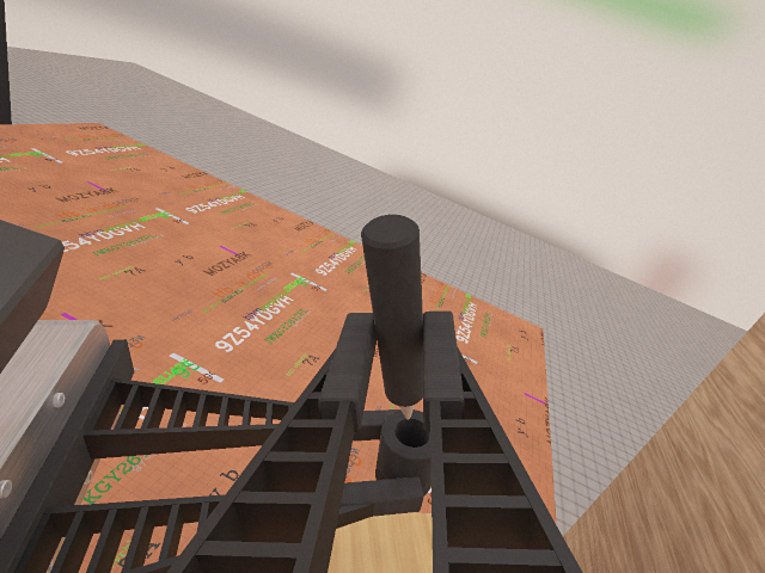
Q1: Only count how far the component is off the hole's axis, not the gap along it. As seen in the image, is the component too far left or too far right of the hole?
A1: Too far left
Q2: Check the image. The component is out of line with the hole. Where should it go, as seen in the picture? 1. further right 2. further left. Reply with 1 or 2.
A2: 1
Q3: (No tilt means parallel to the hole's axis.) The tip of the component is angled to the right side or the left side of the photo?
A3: It is angled to the right side.
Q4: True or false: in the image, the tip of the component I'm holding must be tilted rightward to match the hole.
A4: False
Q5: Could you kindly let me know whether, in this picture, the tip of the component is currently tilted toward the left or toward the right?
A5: The tip is tilted toward the right.
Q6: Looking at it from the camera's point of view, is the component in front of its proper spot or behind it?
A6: front
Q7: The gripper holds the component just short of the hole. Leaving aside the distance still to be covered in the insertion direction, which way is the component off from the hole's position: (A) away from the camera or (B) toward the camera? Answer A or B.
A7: B
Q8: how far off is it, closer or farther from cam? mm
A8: closer, 1.1 mm
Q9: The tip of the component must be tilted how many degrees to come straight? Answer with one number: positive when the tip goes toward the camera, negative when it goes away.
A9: +12.0°
